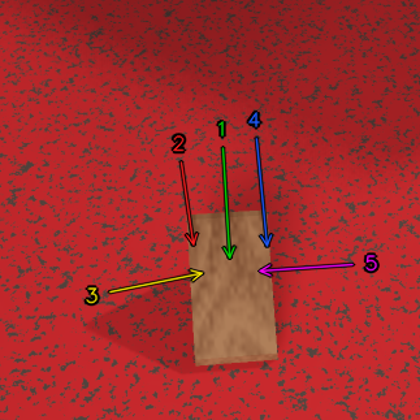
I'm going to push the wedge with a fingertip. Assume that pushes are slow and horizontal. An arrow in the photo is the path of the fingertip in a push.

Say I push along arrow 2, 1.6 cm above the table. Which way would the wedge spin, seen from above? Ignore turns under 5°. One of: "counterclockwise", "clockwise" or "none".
counterclockwise
